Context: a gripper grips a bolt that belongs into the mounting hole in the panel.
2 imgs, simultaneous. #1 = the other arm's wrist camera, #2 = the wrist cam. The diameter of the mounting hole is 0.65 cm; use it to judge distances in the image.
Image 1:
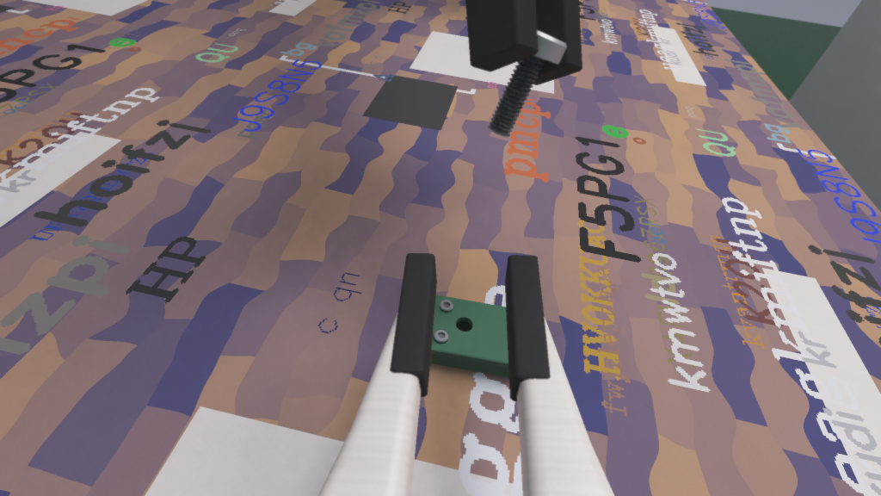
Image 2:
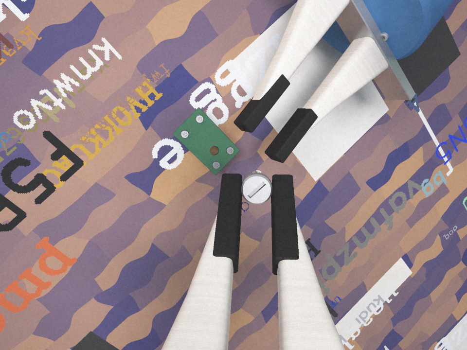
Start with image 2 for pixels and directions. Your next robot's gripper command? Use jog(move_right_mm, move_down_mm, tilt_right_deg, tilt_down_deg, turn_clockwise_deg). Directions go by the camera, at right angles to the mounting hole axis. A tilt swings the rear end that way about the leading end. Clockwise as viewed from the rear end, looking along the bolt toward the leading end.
jog(-1.5, -2.2, 21, 0, 0)
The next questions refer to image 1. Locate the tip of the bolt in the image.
(498, 132)
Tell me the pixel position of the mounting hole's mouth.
(464, 324)
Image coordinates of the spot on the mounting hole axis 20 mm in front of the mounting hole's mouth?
(472, 290)
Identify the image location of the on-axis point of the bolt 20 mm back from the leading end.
(538, 45)
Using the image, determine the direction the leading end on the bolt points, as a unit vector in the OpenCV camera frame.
[-0.36, 0.79, 0.50]
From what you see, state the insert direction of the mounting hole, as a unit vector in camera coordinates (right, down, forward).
[-0.09, 0.69, 0.72]
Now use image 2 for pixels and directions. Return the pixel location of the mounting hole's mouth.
(214, 150)
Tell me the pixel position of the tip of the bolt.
(257, 176)
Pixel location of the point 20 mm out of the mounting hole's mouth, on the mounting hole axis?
(221, 154)
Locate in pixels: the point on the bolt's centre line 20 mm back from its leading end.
(256, 188)
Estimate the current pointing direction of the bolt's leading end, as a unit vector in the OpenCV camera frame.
[0.08, -0.21, 0.97]
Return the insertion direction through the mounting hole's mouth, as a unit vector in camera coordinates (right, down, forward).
[-0.28, -0.19, 0.94]
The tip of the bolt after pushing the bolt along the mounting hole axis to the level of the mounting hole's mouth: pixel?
(216, 153)
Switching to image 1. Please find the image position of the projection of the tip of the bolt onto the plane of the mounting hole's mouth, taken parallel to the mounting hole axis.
(457, 322)
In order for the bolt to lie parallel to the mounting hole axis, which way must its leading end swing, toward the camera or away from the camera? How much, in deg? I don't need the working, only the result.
away, 16°
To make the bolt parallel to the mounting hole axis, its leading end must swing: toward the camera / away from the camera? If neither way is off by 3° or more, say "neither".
away
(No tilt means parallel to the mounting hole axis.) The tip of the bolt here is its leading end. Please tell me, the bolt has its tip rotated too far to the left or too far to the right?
Too far to the left.
